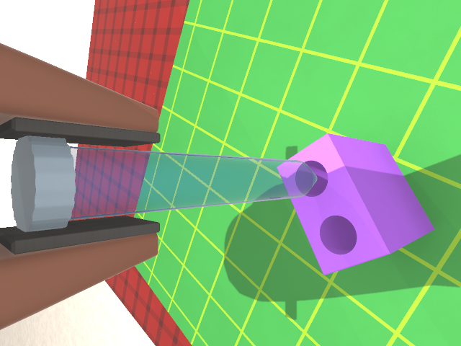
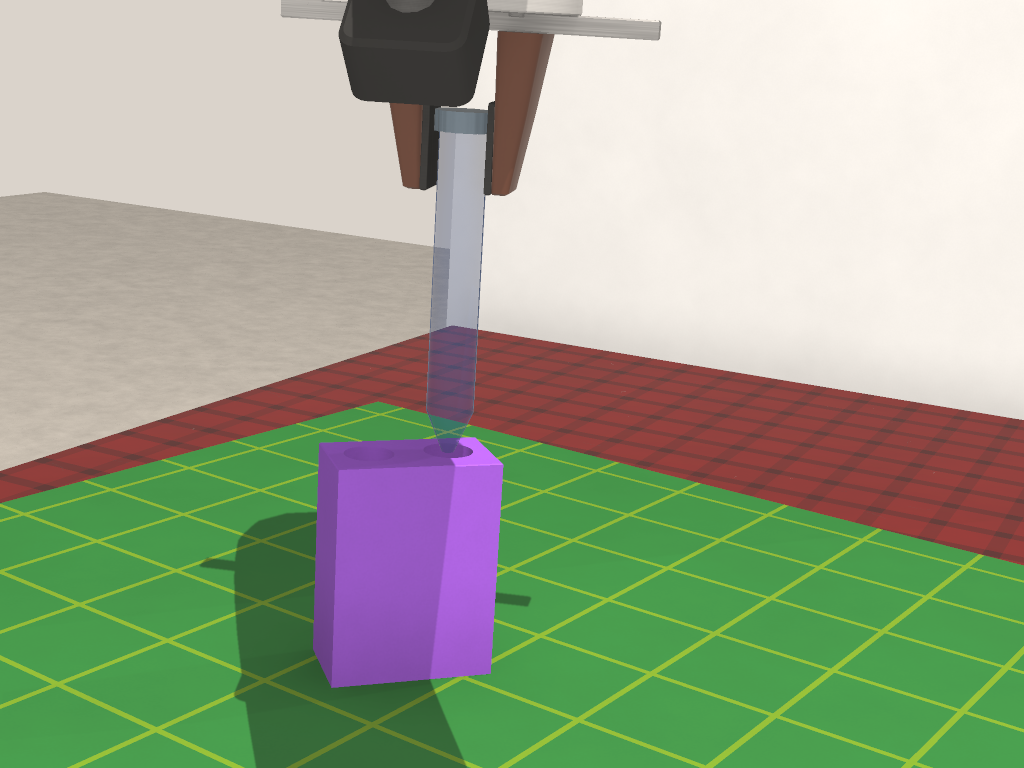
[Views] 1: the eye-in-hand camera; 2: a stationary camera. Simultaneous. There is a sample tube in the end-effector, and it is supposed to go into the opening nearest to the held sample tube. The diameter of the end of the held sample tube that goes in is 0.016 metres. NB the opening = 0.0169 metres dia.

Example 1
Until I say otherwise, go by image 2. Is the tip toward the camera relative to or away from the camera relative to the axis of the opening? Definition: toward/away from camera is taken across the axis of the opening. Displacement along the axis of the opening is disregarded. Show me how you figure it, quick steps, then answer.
Image 2: tip at (447, 451), opening at (448, 450)
Image 1: tip at (313, 178), opening at (310, 178)
Let g be the gap along the axis, d the offset away from image 2's camera, and s the offset to the right in image 2
s ≈ -0.2 mm
In image 2 it looks -0.2 mm out along the axis: 0.96 g + 0.29 d = -0.2
In image 1 it looks -1.1 mm out along the axis: 0.5 g + 0.86 d + 0.14 s = -1.1
Solving: g = 0.2 mm, d = -1.4 mm
Answer: toward
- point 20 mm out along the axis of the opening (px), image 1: (286, 179)
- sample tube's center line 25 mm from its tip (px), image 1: (281, 179)
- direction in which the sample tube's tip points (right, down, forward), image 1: [0.70, 0.00, 0.72]
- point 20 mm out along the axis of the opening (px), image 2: (451, 393)
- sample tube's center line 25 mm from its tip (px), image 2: (451, 379)
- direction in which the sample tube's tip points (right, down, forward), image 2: [-0.06, 0.97, 0.24]
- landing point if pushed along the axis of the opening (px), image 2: (447, 451)
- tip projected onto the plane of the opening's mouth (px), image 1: (313, 178)
